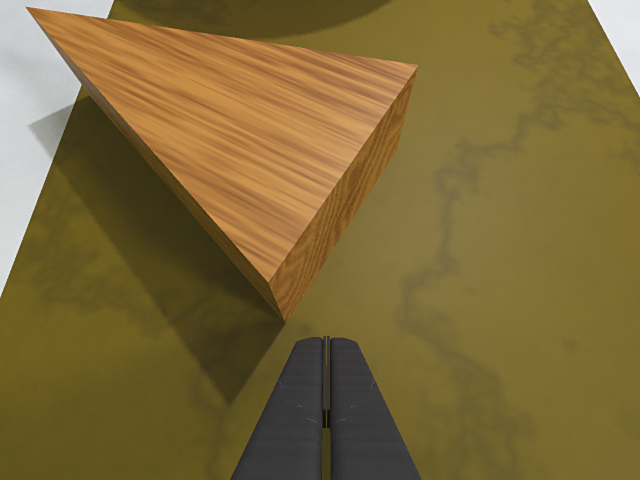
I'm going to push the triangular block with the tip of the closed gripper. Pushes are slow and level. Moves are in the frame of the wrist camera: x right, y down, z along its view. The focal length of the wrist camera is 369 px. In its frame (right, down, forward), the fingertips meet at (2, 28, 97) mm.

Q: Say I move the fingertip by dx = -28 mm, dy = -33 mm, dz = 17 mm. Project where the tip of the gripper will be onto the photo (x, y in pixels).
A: (236, 221)

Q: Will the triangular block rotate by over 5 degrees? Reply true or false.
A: true
